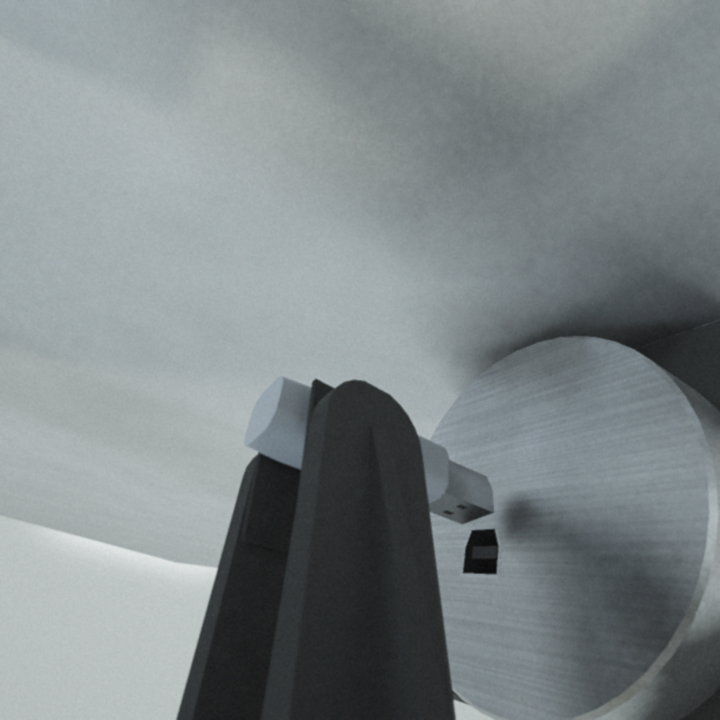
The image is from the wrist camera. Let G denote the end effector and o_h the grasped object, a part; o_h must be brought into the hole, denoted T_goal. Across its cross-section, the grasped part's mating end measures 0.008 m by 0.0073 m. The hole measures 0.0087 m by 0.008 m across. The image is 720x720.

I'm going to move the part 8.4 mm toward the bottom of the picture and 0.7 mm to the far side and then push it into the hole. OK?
No. Roll the part 12° clockwise, as seen from its tail end. Then make that move, and slide it straight in.
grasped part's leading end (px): (477, 499)
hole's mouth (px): (481, 551)
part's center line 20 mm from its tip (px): (390, 463)
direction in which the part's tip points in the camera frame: [0.83, 0.41, 0.38]
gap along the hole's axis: 4.9 mm
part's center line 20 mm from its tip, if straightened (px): (390, 463)
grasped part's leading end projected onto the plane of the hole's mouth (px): (497, 507)
